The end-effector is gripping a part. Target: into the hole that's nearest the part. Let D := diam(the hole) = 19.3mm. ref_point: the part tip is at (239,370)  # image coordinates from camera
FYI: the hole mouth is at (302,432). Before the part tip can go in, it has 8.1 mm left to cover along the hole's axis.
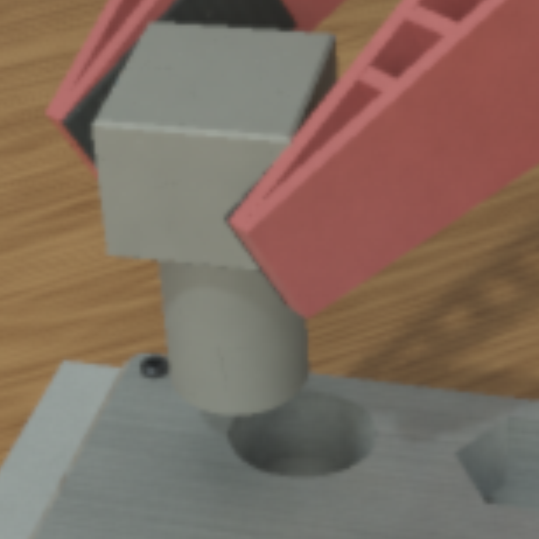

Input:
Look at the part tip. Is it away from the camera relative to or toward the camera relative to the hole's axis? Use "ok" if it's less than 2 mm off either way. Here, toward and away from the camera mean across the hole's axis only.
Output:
away

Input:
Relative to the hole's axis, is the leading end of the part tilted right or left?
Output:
right

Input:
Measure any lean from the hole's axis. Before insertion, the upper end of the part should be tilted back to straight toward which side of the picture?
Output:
Right

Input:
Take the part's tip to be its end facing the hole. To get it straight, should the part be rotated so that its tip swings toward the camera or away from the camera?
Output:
Toward the camera

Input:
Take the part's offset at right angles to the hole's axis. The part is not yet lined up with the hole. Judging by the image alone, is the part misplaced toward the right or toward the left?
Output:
Toward the left

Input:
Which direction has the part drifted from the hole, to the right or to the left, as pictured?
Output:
It has drifted to the left.
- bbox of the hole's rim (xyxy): [228, 390, 377, 477]
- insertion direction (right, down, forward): [0.06, 0.85, 0.52]
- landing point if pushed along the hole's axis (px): (241,421)
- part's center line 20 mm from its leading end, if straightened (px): (235,236)
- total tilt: 6°
